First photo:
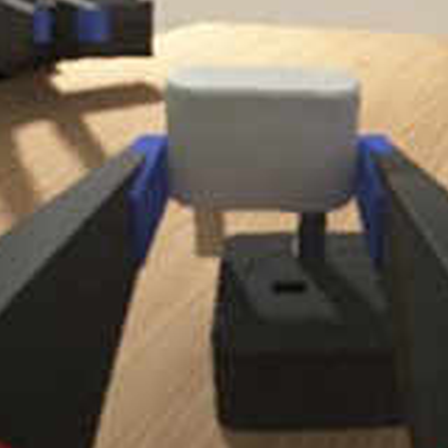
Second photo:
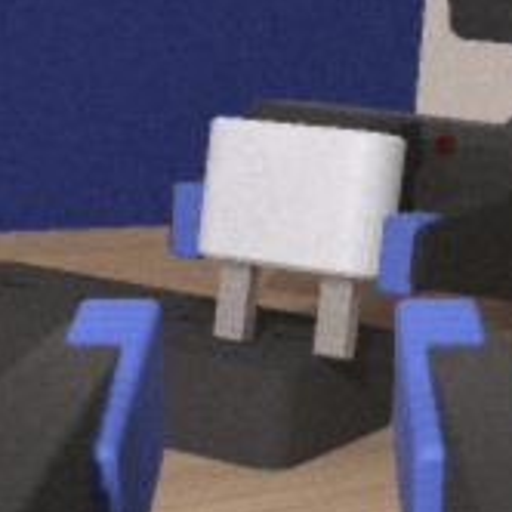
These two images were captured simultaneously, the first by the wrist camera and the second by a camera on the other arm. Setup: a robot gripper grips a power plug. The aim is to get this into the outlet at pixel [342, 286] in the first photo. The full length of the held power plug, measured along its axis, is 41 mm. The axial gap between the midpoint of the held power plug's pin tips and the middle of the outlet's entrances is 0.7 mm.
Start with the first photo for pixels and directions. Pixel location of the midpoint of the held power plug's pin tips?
[260, 255]
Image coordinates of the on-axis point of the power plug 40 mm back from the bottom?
[262, 84]
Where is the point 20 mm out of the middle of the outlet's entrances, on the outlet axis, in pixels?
[346, 196]
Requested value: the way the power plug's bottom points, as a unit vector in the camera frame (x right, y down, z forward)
[-0.03, 0.89, 0.45]
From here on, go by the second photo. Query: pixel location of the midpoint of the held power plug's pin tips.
[282, 348]
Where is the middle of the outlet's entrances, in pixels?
[241, 328]
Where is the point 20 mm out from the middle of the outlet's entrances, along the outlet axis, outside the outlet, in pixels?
[248, 228]
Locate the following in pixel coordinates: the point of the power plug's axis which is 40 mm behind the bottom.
[307, 135]
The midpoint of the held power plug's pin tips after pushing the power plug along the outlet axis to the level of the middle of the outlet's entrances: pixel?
[281, 352]
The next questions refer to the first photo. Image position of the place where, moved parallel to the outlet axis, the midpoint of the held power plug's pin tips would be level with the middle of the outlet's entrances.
[260, 258]
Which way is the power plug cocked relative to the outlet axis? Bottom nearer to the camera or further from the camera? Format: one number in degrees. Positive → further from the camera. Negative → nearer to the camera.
7
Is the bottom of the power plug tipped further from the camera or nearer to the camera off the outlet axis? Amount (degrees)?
Further, 7°
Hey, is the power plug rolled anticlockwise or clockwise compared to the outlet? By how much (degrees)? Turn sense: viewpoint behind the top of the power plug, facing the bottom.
Clockwise, 1°
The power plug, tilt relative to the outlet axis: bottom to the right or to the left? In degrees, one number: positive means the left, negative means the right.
2
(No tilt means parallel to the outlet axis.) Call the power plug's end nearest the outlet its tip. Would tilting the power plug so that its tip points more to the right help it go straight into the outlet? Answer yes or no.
yes
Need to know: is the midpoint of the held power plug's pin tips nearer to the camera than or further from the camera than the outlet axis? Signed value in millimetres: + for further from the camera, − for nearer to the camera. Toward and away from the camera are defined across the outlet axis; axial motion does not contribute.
12.3
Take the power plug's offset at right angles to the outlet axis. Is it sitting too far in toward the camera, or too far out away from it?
Too far out away from it
